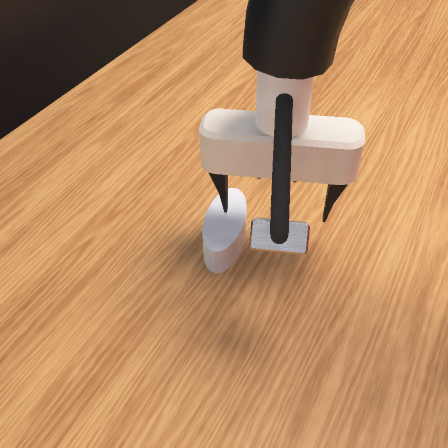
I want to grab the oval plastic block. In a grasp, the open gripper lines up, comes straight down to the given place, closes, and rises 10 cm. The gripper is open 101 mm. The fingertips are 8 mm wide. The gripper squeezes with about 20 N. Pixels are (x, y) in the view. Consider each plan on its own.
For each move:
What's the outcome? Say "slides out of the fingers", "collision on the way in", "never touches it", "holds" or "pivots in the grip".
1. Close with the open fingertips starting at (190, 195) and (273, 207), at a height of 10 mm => slides out of the fingers
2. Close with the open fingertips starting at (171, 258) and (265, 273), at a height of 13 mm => slides out of the fingers
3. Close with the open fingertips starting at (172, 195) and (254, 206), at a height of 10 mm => slides out of the fingers
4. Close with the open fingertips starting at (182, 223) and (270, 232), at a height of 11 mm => holds
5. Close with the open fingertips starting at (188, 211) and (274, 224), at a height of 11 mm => holds
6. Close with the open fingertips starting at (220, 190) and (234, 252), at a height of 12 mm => collision on the way in
